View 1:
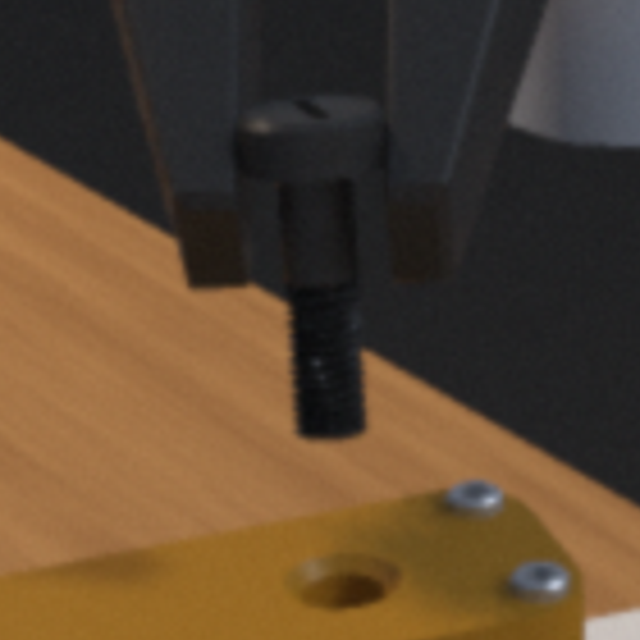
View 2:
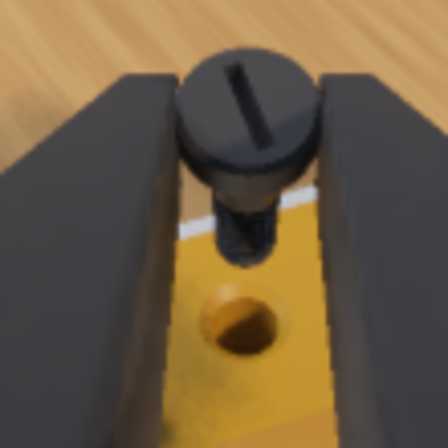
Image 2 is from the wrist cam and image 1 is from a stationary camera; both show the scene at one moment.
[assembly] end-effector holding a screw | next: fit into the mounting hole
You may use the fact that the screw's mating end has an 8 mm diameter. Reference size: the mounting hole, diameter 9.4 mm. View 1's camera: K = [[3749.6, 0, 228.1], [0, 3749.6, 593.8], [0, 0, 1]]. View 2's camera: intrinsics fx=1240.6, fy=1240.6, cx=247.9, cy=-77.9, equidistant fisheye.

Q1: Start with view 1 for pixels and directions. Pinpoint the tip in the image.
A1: (331, 431)
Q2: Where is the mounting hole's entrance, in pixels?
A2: (342, 581)
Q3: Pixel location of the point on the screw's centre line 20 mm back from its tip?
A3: (319, 244)
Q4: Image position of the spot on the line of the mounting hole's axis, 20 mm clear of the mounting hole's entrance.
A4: (330, 412)
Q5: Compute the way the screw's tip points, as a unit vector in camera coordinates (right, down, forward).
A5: [0.07, 0.95, 0.31]
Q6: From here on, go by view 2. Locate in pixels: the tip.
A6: (245, 240)
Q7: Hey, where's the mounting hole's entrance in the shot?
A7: (245, 320)
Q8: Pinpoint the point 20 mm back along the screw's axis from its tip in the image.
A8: (247, 168)
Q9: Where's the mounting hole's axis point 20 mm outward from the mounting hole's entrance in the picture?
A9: (245, 240)
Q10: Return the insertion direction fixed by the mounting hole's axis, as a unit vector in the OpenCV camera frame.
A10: [0.00, 0.74, 0.67]
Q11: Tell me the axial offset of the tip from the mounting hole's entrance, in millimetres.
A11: 18.3
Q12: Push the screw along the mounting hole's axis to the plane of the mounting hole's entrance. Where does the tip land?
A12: (244, 313)
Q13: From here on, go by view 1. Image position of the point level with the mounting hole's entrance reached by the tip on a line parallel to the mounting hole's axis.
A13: (341, 586)
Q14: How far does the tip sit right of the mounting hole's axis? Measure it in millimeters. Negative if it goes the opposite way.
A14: -0.1
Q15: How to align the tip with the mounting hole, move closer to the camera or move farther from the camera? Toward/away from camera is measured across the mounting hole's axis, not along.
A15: farther
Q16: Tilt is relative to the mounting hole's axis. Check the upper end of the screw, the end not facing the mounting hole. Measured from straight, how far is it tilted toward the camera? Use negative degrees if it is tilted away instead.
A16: -10°
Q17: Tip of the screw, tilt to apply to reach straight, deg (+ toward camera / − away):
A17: -10°
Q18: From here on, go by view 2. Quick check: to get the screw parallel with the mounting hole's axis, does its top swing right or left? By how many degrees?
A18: 0°
